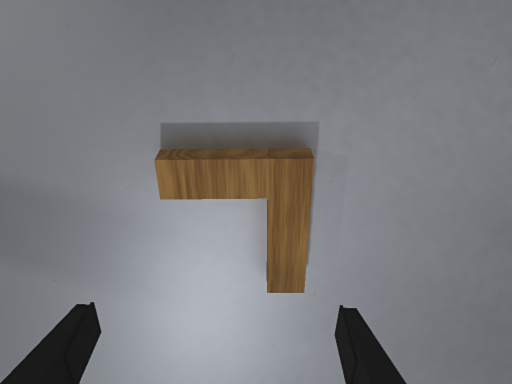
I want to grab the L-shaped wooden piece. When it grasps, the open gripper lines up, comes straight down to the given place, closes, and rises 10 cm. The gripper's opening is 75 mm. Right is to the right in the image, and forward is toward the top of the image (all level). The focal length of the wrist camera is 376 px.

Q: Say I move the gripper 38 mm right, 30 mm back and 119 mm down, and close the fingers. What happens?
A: It's held firmly, and lifts cleanly.

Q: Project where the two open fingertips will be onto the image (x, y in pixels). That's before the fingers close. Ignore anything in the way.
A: [236, 204] and [354, 206]

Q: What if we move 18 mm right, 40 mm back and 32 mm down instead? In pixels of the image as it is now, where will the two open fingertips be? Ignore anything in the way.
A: [183, 325] and [353, 327]

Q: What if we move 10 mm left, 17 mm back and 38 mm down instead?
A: [114, 275] and [291, 278]

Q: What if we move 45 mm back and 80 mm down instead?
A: [166, 263] and [300, 265]
